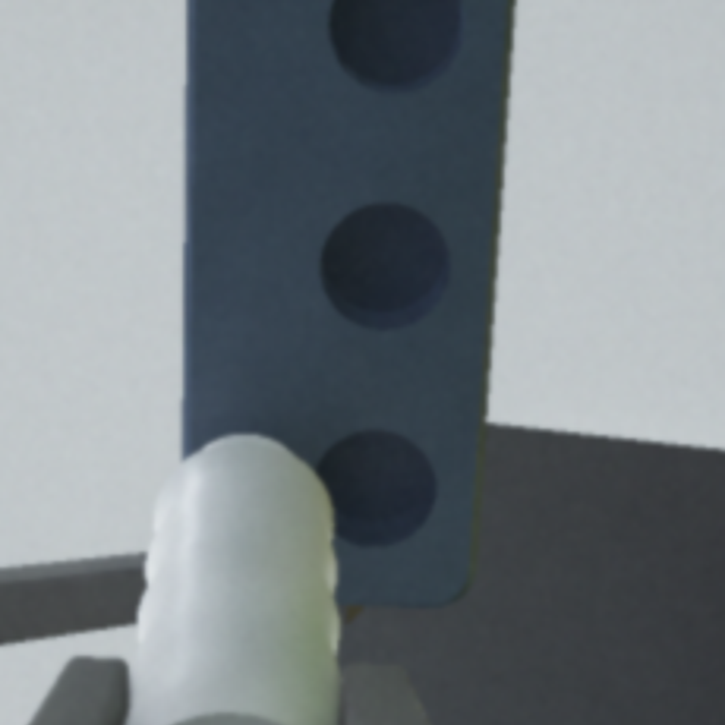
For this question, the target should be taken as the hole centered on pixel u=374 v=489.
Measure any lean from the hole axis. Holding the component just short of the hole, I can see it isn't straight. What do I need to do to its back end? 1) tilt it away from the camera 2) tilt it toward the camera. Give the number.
2
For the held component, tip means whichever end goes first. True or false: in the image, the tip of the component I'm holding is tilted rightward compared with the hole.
False
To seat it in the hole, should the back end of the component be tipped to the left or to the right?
left
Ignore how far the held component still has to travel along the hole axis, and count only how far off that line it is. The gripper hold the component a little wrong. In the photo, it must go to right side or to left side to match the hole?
Right side
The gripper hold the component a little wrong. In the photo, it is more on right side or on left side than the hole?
Left side
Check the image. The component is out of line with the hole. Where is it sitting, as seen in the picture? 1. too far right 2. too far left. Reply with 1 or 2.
2
